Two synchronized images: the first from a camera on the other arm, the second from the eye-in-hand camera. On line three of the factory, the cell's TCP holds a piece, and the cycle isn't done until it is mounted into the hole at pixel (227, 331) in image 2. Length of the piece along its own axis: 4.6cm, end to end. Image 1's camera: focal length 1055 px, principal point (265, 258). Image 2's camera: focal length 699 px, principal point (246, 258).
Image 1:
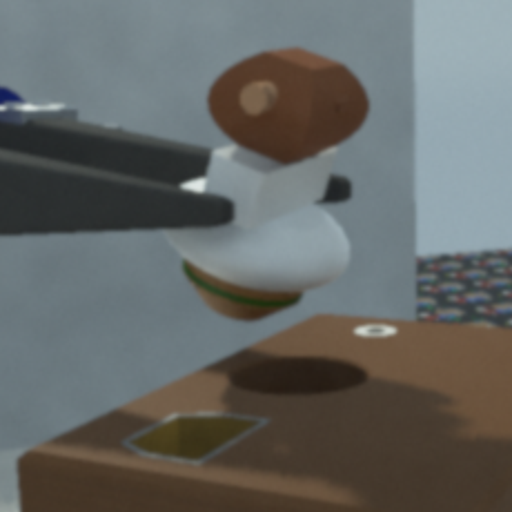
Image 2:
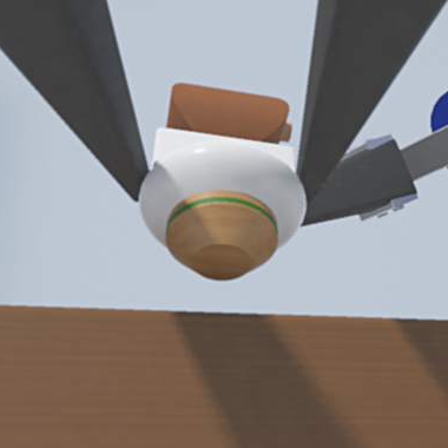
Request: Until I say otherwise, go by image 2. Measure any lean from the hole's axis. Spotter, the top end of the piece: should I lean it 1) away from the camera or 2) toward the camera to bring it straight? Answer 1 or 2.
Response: 2
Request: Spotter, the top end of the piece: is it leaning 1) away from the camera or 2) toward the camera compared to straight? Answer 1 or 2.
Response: 1
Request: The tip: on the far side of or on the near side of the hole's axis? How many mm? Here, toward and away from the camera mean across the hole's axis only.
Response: 14.2 mm to the near side
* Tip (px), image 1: (235, 305)
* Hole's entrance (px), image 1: (298, 374)
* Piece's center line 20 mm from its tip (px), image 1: (264, 202)
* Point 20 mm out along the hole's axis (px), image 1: (295, 258)
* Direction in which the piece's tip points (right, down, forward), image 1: [-0.26, 0.89, 0.37]
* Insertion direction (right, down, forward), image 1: [0.03, 0.99, 0.16]
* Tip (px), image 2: (221, 263)
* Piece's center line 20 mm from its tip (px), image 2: (223, 186)
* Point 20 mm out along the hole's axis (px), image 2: (228, 238)
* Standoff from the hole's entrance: 10.3 mm
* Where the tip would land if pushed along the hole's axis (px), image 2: (221, 316)
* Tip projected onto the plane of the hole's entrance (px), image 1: (237, 362)
